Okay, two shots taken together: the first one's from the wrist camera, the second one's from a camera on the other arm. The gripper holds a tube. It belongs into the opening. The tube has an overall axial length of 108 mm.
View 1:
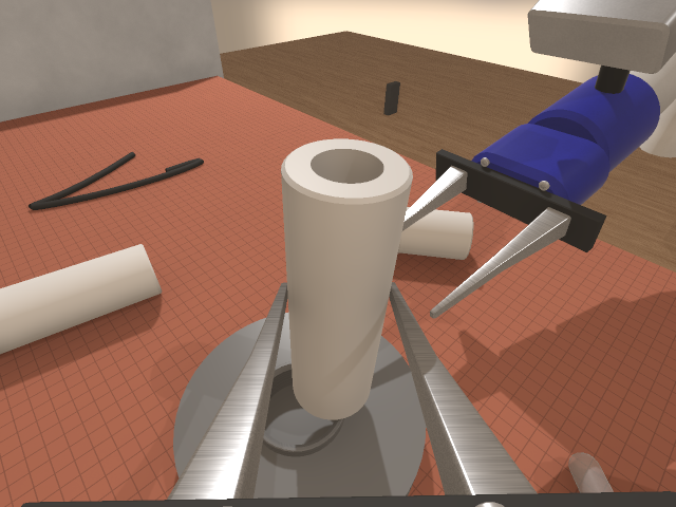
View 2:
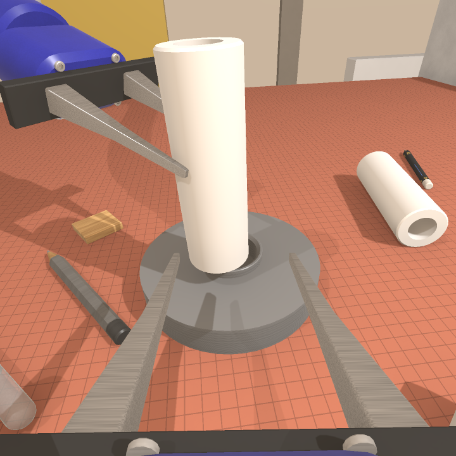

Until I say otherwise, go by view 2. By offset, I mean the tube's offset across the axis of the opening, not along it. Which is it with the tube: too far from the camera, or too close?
Too close to the camera, 14.9 mm.
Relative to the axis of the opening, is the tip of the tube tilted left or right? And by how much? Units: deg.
1.1 degrees right
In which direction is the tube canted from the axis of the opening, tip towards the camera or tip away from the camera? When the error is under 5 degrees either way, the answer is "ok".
ok
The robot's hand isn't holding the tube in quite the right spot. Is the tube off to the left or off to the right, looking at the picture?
It's off to the left.
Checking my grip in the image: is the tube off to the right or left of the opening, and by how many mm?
Left, 6.2 mm
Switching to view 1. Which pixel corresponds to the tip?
(331, 381)
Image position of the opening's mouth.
(298, 401)
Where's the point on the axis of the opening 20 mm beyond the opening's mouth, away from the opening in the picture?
(295, 377)
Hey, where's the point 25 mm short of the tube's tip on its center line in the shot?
(334, 349)
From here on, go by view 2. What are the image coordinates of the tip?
(218, 252)
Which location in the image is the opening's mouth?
(228, 248)
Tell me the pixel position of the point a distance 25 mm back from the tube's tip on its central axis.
(215, 218)
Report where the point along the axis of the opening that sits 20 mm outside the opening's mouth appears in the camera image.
(227, 223)
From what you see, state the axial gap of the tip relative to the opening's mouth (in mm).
9.2
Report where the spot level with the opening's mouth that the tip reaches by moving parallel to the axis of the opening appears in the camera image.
(219, 264)
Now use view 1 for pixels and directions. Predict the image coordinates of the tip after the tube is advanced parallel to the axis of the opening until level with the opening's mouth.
(331, 392)
